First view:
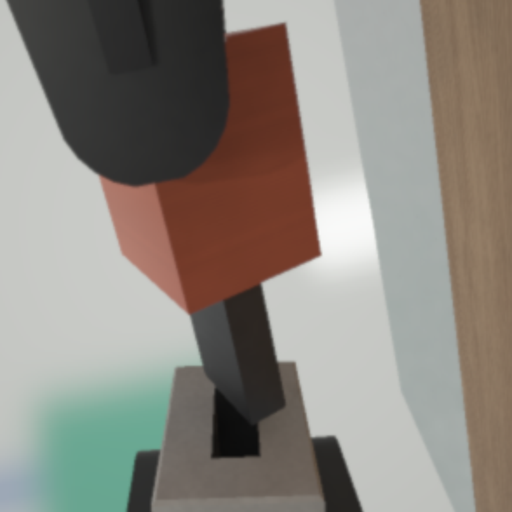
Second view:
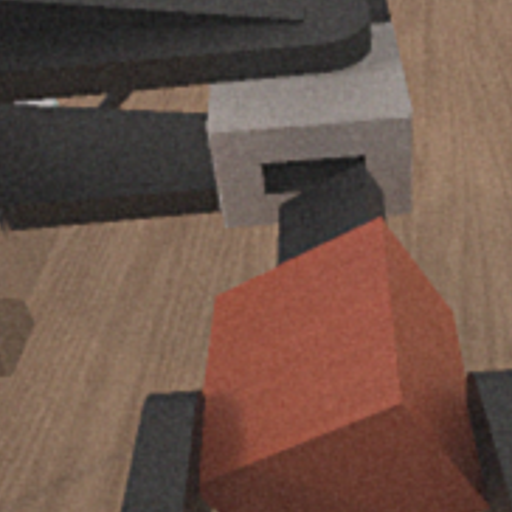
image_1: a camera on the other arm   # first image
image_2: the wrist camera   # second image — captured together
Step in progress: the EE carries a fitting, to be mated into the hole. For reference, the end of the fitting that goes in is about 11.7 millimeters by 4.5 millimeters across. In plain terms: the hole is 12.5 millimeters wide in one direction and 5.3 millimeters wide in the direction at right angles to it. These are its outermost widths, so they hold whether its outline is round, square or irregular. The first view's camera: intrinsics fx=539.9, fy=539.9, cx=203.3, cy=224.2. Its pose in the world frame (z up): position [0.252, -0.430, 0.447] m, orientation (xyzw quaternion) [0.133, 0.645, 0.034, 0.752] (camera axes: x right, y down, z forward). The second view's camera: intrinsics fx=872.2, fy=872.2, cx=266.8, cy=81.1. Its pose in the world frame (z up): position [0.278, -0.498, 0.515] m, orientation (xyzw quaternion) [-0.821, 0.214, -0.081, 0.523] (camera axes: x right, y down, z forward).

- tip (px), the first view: [243, 391]
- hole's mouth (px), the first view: [235, 419]
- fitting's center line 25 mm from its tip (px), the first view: [197, 195]
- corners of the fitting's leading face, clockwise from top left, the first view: [207, 377], [236, 362], [284, 407], [252, 425]
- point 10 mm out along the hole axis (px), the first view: [229, 344]
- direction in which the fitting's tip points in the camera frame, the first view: [0.21, 0.92, 0.34]
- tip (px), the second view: [330, 195]
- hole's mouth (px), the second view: [313, 175]
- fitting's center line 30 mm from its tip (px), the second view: [337, 398]
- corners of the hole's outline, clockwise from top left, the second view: [260, 163], [364, 154], [366, 187], [264, 194]
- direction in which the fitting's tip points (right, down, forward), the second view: [0.04, -0.50, 0.86]
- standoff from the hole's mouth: 0.0025 m
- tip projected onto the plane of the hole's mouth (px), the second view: [329, 181]
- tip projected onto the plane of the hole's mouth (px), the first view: [244, 408]
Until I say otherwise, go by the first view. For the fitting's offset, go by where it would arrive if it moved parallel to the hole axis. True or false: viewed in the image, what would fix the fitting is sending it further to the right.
False
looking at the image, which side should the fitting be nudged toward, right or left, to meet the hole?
left
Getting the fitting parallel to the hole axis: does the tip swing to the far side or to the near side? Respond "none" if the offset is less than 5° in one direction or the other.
none
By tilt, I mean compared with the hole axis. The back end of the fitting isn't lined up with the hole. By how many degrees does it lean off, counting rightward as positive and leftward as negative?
-8°
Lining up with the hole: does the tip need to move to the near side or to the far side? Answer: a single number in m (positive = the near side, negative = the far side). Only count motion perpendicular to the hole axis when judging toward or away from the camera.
0.0018
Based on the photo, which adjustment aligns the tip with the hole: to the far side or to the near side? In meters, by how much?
near side, 0.0018 m
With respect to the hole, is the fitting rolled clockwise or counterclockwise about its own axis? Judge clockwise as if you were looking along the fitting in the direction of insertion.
counterclockwise
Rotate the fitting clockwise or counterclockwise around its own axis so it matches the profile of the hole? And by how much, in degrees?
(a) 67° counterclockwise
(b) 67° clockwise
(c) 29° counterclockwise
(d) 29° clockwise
d
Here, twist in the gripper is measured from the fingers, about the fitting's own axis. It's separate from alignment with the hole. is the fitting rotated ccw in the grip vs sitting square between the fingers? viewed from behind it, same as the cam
yes
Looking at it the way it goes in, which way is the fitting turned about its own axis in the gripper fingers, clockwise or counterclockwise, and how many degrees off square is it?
28° counterclockwise
